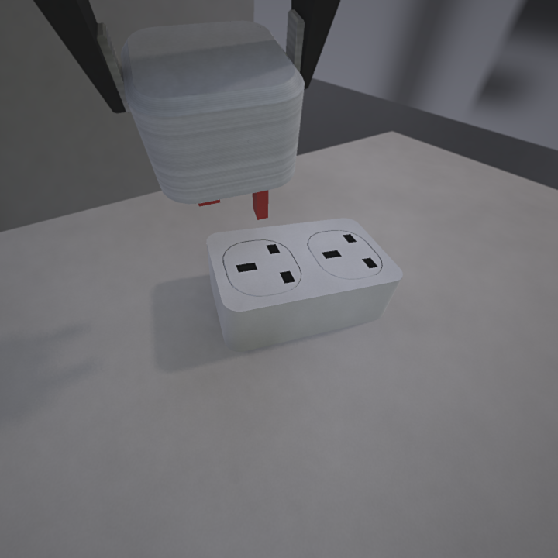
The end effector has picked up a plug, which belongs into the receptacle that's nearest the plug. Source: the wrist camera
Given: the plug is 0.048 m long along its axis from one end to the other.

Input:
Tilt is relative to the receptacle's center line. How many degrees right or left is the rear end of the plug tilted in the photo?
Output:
3.3° left.
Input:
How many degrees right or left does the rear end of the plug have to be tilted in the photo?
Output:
3.3° right.
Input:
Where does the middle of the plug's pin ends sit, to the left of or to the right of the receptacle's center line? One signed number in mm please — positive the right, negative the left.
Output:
-14.7
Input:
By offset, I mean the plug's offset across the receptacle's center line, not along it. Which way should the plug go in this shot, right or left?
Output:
It should go right.
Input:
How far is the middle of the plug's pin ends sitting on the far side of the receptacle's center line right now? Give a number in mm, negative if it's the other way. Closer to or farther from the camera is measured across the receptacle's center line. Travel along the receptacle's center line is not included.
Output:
-5.3
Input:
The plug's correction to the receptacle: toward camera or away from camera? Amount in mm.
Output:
Away from camera, 5.3 mm.
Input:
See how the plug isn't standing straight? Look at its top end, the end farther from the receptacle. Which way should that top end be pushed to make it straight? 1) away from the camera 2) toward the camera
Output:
1
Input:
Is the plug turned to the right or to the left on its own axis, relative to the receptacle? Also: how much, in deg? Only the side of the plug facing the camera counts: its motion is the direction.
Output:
0.4° right
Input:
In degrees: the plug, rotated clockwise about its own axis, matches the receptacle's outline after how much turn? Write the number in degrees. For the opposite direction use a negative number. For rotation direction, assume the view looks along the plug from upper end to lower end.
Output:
+0.4
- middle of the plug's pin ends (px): (228, 197)
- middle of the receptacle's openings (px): (261, 265)
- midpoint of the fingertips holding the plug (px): (214, 95)
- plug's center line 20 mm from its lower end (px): (222, 152)
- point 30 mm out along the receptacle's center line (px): (265, 211)
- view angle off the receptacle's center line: 48.9°
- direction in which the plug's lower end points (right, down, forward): [-0.04, 0.51, 0.86]
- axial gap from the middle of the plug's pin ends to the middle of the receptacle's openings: 38.4 mm
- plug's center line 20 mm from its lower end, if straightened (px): (226, 144)
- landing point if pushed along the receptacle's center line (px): (230, 271)
